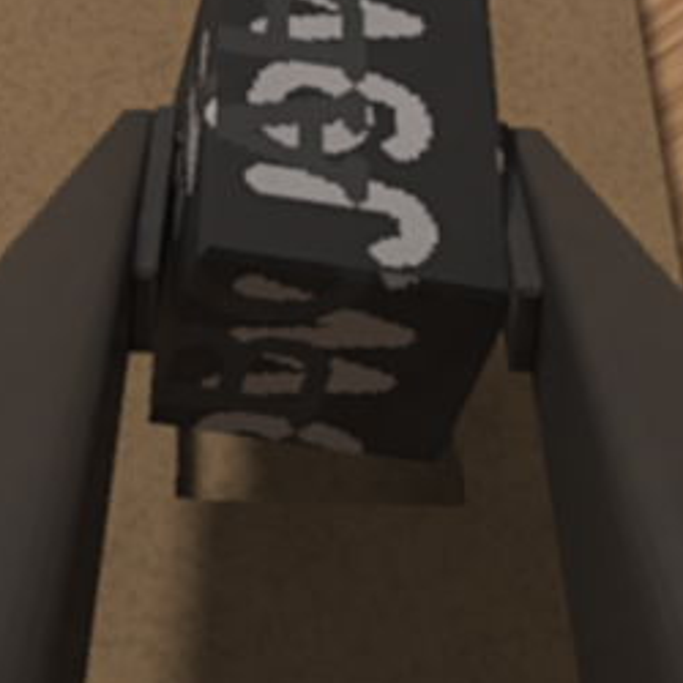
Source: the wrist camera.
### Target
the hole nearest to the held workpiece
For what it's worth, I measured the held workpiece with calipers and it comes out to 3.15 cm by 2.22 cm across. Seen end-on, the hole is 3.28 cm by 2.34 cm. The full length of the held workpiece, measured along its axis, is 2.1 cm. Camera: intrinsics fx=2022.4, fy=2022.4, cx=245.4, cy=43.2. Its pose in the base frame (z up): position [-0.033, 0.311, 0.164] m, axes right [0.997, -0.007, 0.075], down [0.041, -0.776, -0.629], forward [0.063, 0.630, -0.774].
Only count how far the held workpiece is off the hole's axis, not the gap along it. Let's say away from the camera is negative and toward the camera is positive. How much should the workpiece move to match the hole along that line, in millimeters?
-2.5 mm

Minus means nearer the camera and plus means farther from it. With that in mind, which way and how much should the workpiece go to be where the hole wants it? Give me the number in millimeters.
+2.5 mm

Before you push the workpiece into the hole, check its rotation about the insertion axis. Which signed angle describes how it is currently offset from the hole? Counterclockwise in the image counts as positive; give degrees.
-3°

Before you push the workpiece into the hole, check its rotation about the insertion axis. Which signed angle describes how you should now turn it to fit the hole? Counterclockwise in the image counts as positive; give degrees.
+3°

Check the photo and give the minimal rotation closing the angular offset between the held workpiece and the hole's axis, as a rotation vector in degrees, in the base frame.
[6, -8, 0]

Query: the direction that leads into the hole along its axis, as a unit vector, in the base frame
[0.00, 0.00, -1.00]

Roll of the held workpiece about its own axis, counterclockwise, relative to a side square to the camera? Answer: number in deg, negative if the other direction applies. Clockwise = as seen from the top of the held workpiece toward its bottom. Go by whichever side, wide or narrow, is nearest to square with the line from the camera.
15

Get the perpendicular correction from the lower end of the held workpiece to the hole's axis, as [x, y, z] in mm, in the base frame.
[2.8, 2.1, 0.0]

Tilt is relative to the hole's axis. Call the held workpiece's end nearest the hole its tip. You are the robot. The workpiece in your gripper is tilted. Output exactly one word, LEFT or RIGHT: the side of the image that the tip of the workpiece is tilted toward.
LEFT

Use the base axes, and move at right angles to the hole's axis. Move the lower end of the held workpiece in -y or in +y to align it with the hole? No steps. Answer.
+y

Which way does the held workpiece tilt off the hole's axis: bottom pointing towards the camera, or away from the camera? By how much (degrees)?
Towards, 7 degrees

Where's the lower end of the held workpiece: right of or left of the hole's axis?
Left

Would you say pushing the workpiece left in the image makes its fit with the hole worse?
Yes

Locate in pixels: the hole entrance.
(315, 326)

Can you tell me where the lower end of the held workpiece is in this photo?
(293, 282)

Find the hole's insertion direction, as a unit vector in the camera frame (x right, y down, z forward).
[-0.07, 0.63, 0.77]

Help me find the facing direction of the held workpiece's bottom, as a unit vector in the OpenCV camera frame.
[-0.20, 0.69, 0.69]

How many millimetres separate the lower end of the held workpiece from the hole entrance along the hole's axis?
10.0 mm

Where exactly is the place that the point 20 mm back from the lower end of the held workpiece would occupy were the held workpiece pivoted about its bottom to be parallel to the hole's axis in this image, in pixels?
(319, 135)

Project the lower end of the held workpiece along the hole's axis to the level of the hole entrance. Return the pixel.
(282, 346)
